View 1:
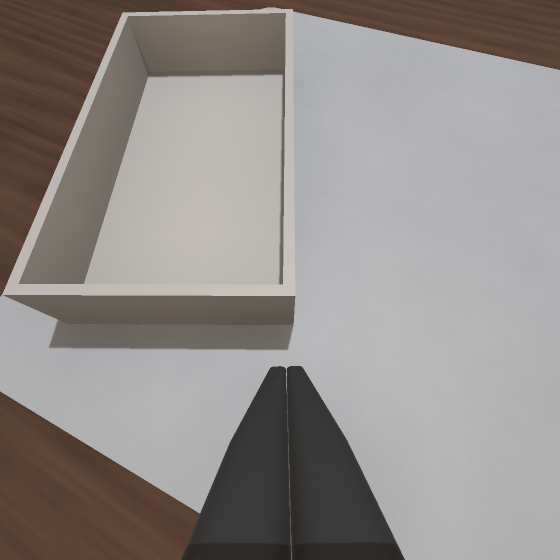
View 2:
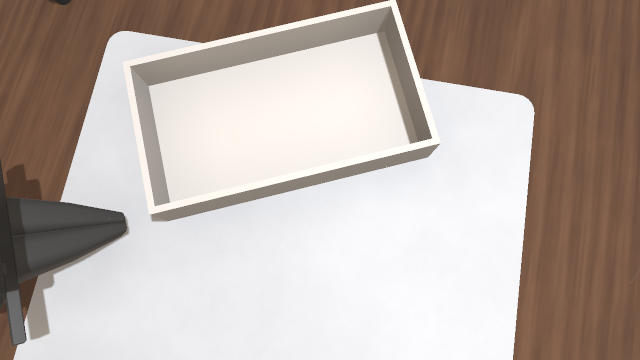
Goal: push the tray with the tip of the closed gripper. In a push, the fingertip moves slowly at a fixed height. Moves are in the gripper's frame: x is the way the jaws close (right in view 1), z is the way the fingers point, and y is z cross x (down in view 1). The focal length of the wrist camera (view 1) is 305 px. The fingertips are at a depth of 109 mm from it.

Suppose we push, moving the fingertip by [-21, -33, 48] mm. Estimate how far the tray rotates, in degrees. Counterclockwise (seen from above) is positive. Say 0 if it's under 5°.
0
